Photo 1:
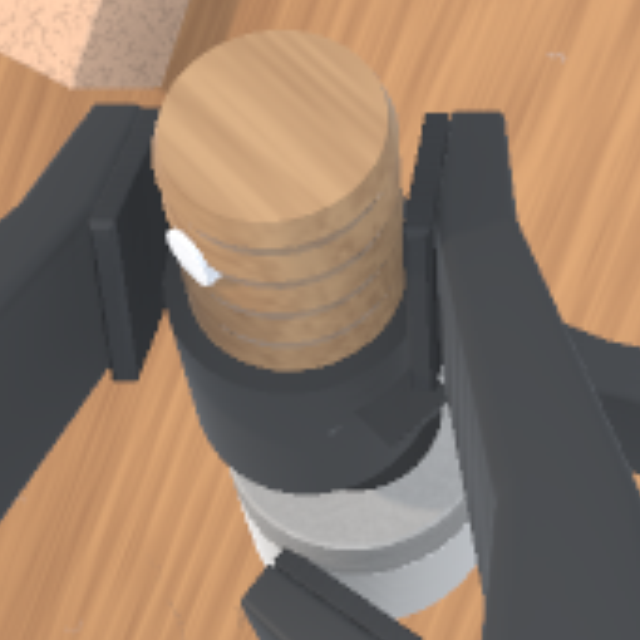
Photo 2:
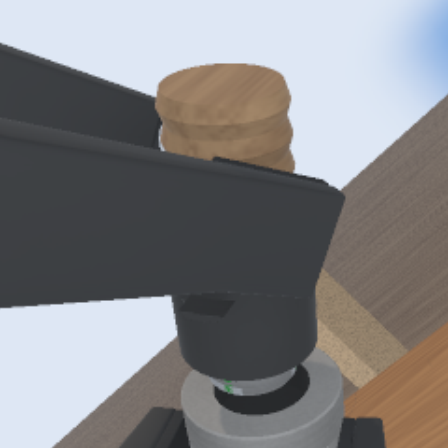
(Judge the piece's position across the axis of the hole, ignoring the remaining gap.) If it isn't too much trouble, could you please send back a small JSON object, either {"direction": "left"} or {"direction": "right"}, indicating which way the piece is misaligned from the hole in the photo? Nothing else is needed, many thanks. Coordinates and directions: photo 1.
{"direction": "left"}

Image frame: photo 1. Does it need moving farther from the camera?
No.

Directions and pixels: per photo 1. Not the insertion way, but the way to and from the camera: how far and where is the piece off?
1.1 mm too far from the camera
